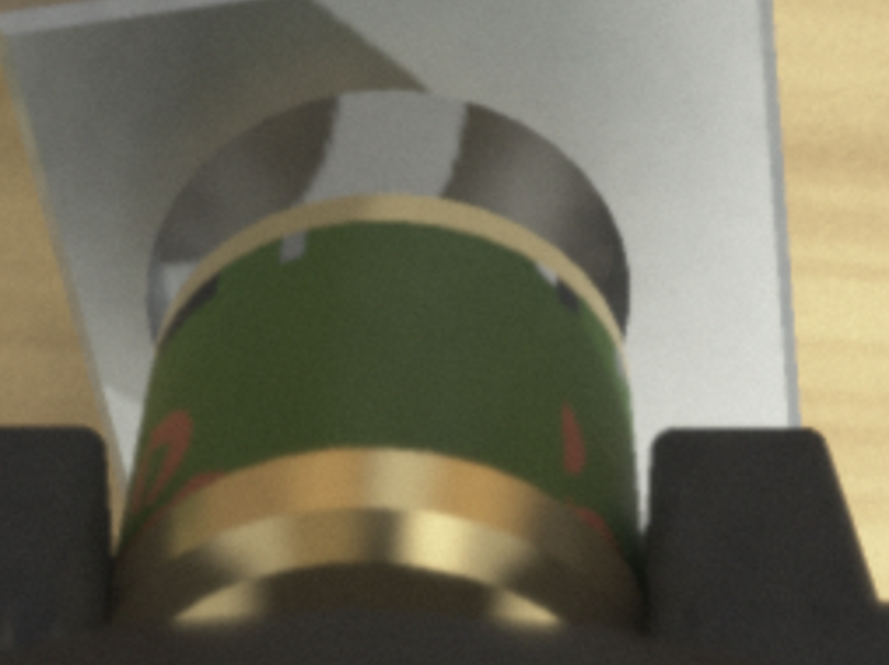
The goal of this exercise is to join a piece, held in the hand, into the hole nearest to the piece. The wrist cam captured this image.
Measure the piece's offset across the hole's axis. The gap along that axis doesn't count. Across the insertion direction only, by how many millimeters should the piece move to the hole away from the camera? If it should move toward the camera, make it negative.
-2.3 mm

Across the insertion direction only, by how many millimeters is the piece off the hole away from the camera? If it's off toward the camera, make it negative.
+2.3 mm

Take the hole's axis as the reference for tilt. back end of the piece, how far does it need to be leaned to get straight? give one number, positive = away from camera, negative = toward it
-5°

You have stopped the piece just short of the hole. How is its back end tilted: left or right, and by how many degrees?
Left, 2°

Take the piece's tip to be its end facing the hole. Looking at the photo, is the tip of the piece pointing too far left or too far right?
It's pointing too far right.
